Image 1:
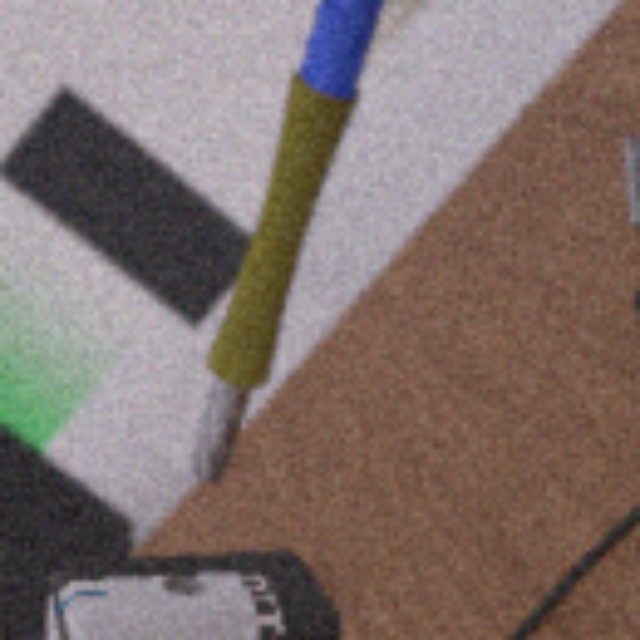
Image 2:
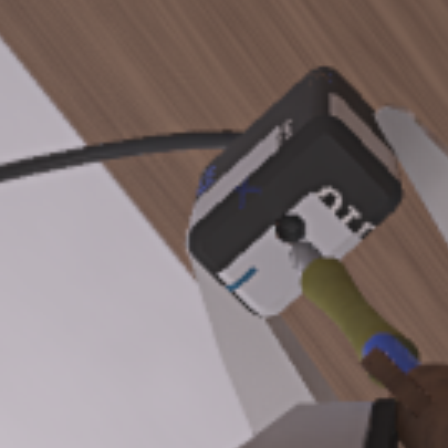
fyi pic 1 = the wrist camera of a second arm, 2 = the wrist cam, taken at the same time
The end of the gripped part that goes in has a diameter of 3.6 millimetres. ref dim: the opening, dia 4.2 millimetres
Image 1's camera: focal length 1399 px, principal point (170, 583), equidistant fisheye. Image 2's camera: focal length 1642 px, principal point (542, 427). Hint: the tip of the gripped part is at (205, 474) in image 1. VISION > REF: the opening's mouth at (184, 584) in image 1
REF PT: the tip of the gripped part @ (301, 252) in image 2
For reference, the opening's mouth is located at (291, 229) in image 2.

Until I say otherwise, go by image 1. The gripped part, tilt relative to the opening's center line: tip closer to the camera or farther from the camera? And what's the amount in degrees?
farther, 7°
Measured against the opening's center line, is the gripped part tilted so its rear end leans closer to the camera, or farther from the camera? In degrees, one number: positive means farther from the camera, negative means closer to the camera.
-7
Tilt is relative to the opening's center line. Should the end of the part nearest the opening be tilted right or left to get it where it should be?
right
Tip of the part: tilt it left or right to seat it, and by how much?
Right by 13°
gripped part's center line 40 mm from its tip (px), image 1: (330, 69)
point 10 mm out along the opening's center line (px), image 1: (188, 489)
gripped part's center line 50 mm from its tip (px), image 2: (426, 401)
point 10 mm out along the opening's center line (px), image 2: (290, 252)
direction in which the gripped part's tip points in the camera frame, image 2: [-0.38, -0.39, 0.84]
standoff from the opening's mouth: 12 mm
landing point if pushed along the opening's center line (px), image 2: (302, 224)
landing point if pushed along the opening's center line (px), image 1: (201, 586)
